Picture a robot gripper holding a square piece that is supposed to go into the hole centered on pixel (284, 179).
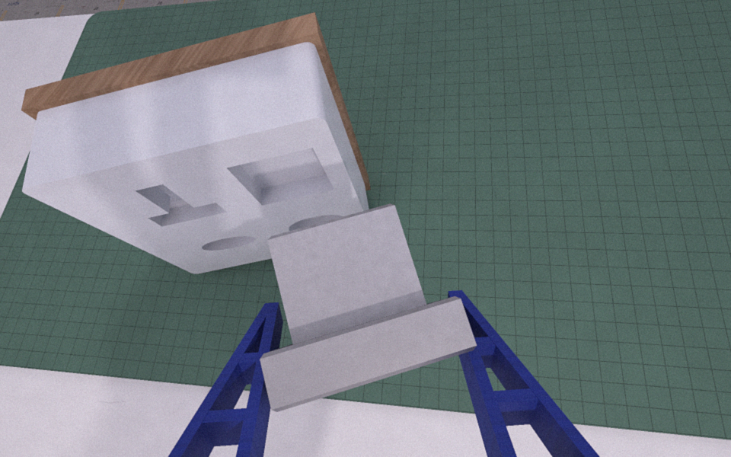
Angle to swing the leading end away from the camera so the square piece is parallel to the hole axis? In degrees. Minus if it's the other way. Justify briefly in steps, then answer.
If it were straight, the square piece would be seen about 67° from end-on
It's seen about 77° from end-on
Its rear end leans 77 - 67 = 10° away from the camera, so its leading end points toward the camera
Final answer: 10
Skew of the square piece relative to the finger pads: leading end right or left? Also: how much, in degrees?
left, 13°
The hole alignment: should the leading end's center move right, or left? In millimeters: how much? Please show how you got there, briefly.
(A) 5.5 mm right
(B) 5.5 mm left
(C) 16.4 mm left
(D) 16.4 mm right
Leading end at (333, 233), hole at (284, 179)
Gap along the axis ≈ 46.7 mm
Pushed straight in, it lands at (318, 119)
Its miss has a component of 39.6 px right
Scale that way ≈ 2.41 px/mm
Offset = 39.6 / 2.41 = 16.4 mm
Final answer: C
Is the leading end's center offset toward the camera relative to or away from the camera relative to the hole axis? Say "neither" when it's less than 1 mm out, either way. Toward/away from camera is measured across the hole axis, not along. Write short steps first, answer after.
Leading end at (333, 233), hole at (284, 179)
Gap along the axis ≈ 46.7 mm
Pushed straight in, it lands at (318, 119)
Its miss has a component of 56.1 px toward the camera
Scale that way ≈ 1.38 px/mm
Offset = 56.1 / 1.38 = 40.7 mm
Final answer: toward
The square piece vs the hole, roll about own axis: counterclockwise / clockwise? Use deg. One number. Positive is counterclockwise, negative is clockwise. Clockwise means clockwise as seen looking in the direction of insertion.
-9
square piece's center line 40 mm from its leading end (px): (367, 353)
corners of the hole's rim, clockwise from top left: (226, 167), (312, 147), (334, 189), (262, 205)
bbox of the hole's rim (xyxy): [226, 147, 334, 205]
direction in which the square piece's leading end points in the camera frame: [-0.28, -0.94, 0.21]
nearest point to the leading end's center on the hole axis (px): (293, 275)
